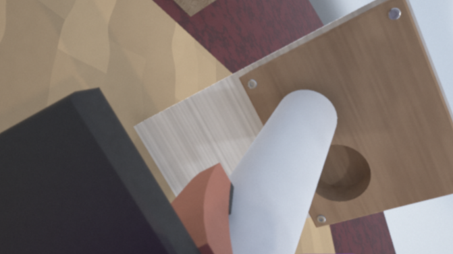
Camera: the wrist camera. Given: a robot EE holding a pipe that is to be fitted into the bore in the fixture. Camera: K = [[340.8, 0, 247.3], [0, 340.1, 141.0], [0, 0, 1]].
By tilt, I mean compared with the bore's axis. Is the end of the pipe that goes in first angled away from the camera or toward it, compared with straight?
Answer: toward
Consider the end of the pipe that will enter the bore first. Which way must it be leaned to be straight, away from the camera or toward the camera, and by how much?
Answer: Away from the camera, 9°
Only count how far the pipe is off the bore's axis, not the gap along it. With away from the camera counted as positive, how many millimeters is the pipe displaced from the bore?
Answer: -24.8 mm
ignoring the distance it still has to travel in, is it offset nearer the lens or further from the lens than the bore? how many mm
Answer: nearer the lens, 24.8 mm
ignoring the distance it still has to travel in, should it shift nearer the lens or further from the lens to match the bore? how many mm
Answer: further from the lens, 24.8 mm
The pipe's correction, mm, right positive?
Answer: 21.4 mm
